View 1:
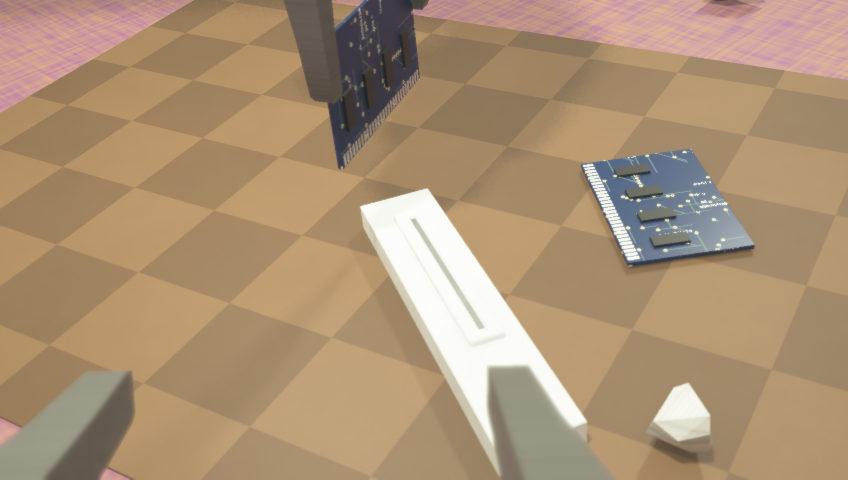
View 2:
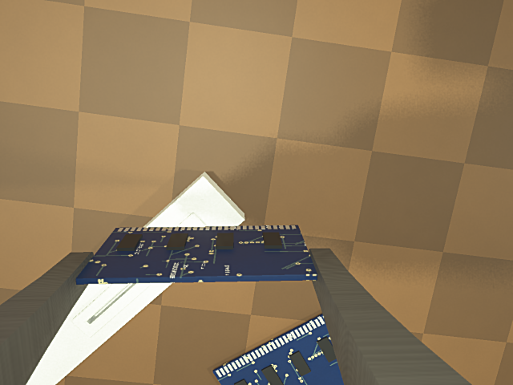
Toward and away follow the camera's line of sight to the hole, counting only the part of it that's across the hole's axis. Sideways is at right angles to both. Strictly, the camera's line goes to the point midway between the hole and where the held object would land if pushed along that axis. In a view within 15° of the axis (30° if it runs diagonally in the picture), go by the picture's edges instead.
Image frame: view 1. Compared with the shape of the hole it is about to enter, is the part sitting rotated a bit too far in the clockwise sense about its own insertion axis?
Yes
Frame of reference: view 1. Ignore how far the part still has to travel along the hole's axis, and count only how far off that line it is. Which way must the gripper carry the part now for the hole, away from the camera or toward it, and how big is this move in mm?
Toward the camera, 40.4 mm.
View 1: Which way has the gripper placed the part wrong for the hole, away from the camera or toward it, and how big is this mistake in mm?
Away from the camera, 40.4 mm.
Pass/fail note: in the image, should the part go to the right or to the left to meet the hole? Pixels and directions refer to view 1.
To the right
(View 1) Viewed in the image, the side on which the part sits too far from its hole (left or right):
Left
